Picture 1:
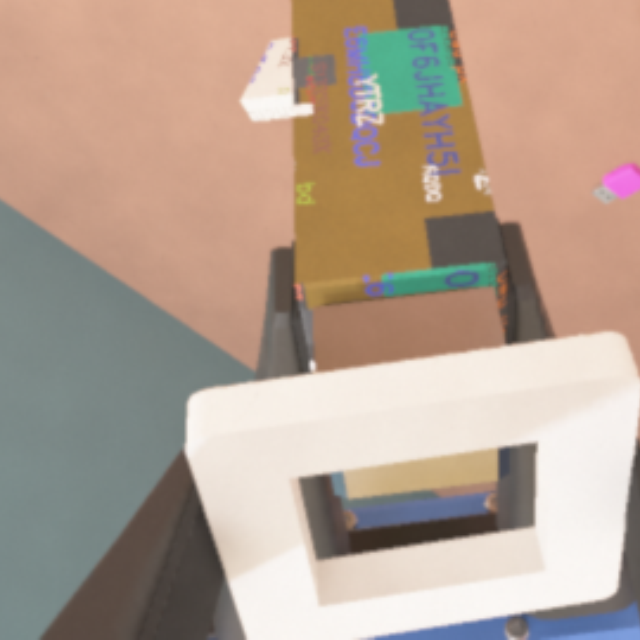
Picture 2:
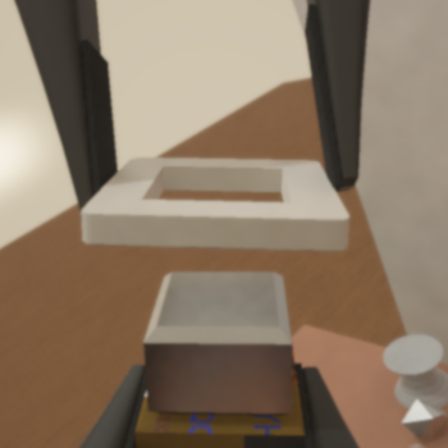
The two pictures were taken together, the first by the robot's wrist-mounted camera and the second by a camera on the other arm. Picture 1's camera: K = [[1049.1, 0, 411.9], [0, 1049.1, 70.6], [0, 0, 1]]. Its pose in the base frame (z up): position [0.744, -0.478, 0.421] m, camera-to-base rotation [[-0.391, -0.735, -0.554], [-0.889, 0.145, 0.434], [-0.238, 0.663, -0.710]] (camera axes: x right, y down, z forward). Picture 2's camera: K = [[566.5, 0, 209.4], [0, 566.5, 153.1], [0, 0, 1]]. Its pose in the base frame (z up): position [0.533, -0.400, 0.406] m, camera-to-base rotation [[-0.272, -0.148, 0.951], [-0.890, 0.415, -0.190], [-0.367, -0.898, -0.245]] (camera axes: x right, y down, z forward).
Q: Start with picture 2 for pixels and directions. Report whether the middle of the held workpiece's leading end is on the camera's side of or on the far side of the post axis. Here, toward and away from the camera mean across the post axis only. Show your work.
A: Picture 2: leading end at (219,208), post at (220,296)
Picture 1: leading end at (420,482), post at (419,449)
Let g be the gap along the axis, d the offset away from picture 2's camera, and s the offset to the right in picture 2
s ≈ 0.3 mm
In picture 2 it looks 17.7 mm out along the axis: 0.88 g + 0.47 d = 17.7
In picture 1 it looks 3.6 mm out along the axis: 0.86 g - 0.51 d - 0.02 s = 3.6
Solving: g = 12.6 mm, d = 14.1 mm
=> Far side
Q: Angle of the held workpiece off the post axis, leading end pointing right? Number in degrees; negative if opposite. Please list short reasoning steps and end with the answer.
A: Leading end at (219,208)
10 mm back along its center line: (219,161)
If it were straight, that would be at (217,162)
The difference has a component of 1.7 px right
At about 4.91 px/mm, that's 1.7 / 4.91 = 0.3 mm
Its rear end leans asin(0.3 / 10) = 2° that way, so its leading end points left
=> -2
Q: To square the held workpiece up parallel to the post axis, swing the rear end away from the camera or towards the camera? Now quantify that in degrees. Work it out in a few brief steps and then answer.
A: If it were straight, the held workpiece would be seen about 71° from end-on
It's seen about 73° from end-on
Its rear end leans 73 - 71 = 2° away from the camera, so its leading end points towards the camera
=> 2° towards
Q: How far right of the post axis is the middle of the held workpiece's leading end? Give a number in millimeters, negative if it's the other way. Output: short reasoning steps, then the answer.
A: Leading end at (219,208), post at (220,296)
Gap along the axis ≈ 12.6 mm
Pushed straight on, it lands at (220,264)
Its miss has a component of 1.7 px right
Scale that way ≈ 4.98 px/mm
Offset = 1.7 / 4.98 = 0.3 mm
=> 0.3
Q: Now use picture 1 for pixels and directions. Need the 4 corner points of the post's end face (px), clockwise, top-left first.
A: (333,414), (497,394), (497,480), (348,498)
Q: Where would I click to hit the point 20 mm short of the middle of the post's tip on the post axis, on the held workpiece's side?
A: (437,602)
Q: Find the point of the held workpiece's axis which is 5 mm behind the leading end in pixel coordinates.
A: (426,523)
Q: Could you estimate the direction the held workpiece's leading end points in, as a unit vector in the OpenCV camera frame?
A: [-0.13, -0.60, 0.79]
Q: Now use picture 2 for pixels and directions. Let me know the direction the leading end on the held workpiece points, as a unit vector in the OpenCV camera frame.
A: [0.00, 0.98, 0.20]
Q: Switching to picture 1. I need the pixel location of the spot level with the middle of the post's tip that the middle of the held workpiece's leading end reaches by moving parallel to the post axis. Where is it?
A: (410,388)
